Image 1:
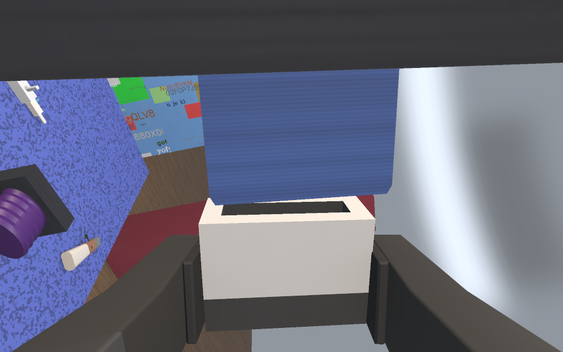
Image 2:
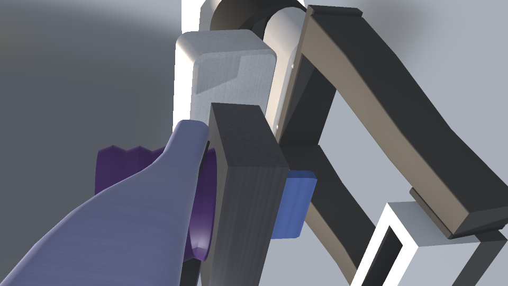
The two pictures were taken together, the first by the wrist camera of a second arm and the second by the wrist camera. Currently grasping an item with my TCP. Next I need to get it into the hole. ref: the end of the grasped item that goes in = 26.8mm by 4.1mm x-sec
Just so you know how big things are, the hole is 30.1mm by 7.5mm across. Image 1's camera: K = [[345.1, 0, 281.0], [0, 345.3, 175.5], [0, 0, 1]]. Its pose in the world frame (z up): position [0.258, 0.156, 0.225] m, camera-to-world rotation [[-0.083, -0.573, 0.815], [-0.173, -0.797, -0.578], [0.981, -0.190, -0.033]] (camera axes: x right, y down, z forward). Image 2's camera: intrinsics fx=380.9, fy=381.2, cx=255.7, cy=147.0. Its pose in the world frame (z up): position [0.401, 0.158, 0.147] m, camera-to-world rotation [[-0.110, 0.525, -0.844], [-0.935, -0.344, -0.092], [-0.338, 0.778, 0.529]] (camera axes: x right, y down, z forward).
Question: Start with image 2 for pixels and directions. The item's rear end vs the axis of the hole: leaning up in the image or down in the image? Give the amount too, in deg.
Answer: 1° up

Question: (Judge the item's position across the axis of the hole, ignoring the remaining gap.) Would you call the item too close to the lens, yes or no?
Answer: No

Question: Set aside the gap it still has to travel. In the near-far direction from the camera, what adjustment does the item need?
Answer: Move it nearer the camera.

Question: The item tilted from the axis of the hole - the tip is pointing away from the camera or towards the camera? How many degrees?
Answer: 2° away
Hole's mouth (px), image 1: (285, 207)
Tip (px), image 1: (300, 195)
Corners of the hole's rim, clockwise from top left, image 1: (223, 203), (342, 201), (350, 212), (221, 215)
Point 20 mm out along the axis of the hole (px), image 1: (286, 124)
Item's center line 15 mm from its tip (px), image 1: (299, 93)
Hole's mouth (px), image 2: (378, 270)
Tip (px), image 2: (306, 205)
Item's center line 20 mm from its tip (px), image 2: (250, 206)
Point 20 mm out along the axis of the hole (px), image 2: (315, 276)
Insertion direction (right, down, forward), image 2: [0.97, 0.00, 0.25]
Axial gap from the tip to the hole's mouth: 13.4 mm
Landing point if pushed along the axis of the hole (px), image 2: (341, 204)
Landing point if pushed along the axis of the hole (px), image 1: (299, 272)

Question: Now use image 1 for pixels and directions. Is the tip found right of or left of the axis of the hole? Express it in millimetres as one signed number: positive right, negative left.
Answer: +2.9
